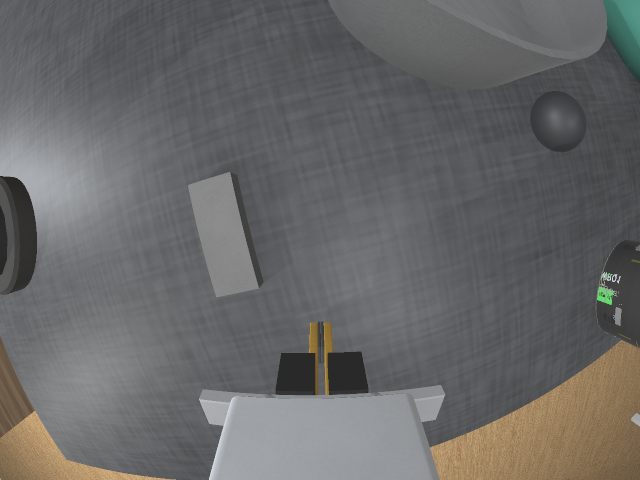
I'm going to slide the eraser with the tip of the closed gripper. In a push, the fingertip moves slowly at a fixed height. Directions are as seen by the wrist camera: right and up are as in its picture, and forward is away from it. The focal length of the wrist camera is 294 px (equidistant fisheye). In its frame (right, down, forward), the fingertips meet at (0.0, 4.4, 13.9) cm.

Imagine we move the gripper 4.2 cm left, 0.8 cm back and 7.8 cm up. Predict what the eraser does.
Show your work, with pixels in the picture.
The push goes from (320, 329) to (231, 167).
In the picture, it goes mostly up.
The center of mass is at (225, 235).
The push's line passes right of the center of mass.
Pushing up, right of the center of mass, turns it counterclockwise.
Answer: It slides, and turns counterclockwise by about 10° (seen from above).
